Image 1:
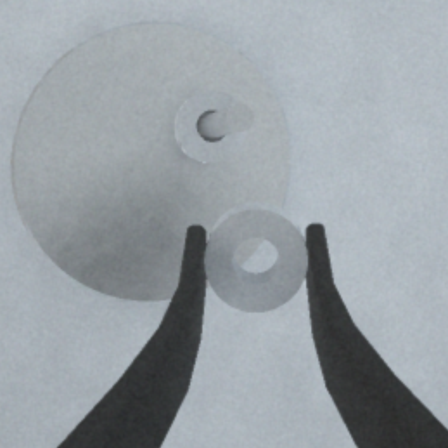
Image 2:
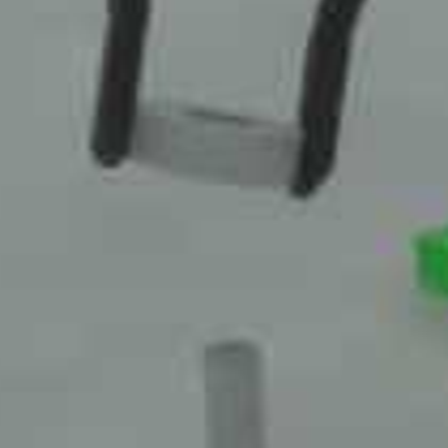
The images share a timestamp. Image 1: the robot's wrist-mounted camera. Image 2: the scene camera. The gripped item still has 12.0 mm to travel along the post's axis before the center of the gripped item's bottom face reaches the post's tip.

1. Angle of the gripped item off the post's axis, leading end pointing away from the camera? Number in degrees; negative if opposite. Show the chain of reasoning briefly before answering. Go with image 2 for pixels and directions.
If it were straight, the gripped item would be seen about 71° from end-on
It's seen about 82° from end-on
Its tail end leans 82 - 71 = 11° away from the camera, so its leading end points toward the camera
So: -11
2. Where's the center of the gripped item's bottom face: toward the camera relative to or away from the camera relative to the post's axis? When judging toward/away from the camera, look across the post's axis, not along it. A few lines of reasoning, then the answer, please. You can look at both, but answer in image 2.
Image 2: leading end at [208, 169], post at [231, 350]
Image 1: leading end at [256, 250], post at [240, 117]
Let g be the gap along the axis, d the offset away from image 2's camera, and s the offset to the right in image 2
s ≈ -1.5 mm
In image 2 it looks 21.0 mm out along the axis: 0.94 g + 0.35 d = 21.0
In image 1 it looks 26.5 mm across the axis (down is positive): 0.95 d - 0.32 s = 26.5
Solving: g = 12.1 mm, d = 27.4 mm
So: Away
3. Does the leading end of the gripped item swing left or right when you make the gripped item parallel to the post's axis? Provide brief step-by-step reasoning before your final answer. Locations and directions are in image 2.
Leading end at [208, 169]
10 mm back along its center line: [224, 85]
If it were straight, that would be at [204, 87]
The difference has a component of 20.0 px right
At about 8.75 px/mm, that's 20.0 / 8.75 = 2.3 mm
Its tail end leans asin(2.3 / 10) = 13° that way, so its leading end points left
So: Right
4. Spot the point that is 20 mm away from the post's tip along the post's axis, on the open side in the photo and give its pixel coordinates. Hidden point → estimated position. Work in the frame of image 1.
[262, 110]
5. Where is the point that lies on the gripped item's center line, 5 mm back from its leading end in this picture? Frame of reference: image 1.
[256, 259]
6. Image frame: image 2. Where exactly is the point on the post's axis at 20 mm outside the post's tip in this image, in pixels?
[222, 181]
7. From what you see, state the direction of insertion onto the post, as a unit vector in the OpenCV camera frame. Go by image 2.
[0.11, 0.94, 0.33]
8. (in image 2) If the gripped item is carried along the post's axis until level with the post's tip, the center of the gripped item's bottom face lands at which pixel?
[213, 267]
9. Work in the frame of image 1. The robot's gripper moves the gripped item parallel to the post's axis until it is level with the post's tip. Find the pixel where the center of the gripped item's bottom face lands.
[242, 243]
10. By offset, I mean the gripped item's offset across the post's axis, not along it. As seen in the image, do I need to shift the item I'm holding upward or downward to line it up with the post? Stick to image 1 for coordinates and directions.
upward
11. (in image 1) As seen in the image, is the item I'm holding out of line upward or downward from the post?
downward
